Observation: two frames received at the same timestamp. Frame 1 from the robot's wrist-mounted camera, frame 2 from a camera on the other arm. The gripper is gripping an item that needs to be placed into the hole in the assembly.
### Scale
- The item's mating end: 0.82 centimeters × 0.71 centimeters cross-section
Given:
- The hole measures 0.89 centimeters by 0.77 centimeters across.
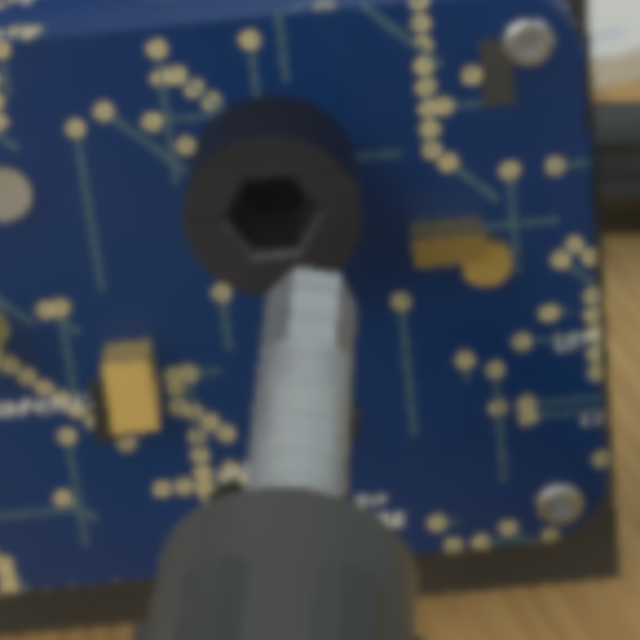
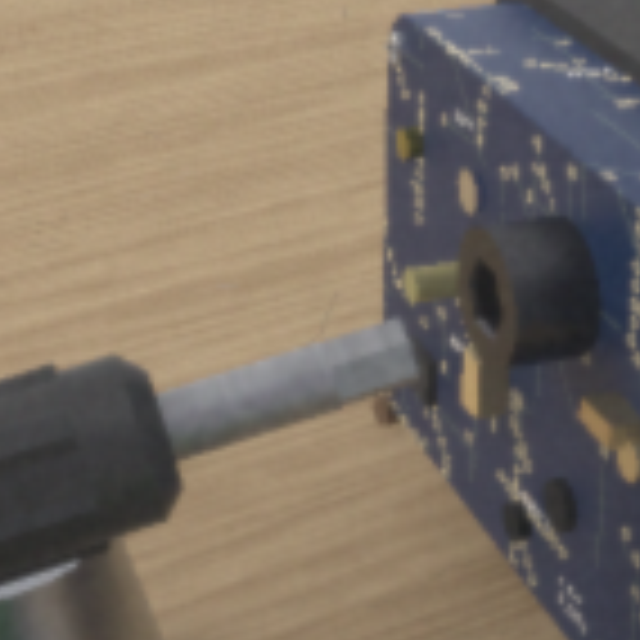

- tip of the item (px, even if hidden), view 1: [312, 296]
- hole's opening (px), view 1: [272, 217]
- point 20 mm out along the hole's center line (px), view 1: [269, 315]
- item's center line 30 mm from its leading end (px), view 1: [290, 545]
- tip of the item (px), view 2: [410, 349]
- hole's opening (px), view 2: [485, 298]
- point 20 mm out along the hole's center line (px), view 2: [328, 322]
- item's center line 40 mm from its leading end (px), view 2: [84, 454]
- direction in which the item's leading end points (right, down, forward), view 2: [0.95, -0.29, 0.09]
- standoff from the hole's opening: 10.9 mm
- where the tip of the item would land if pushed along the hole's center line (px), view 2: [496, 335]
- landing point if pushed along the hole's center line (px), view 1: [311, 244]

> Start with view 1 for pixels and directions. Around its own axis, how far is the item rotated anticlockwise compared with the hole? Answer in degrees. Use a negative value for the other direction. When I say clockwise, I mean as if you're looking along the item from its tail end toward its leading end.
-15

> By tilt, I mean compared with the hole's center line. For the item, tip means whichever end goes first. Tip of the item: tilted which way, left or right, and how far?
4° to the right

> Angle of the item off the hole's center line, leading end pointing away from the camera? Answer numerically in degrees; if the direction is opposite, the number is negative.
-14

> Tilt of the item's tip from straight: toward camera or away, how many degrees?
Toward, 14°

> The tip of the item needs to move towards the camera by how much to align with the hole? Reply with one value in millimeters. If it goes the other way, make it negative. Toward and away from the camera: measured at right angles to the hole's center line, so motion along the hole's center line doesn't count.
2.9

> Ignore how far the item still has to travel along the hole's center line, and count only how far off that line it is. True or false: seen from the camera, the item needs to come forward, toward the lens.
True

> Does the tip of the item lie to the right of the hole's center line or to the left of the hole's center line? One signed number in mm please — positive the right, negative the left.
3.8

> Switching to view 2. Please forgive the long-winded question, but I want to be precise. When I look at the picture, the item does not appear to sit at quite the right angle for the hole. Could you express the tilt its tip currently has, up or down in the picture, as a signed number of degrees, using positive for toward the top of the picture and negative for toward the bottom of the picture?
+9°

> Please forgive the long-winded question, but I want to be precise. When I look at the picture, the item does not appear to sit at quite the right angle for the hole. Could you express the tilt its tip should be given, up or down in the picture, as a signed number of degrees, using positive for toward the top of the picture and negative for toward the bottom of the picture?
-9°
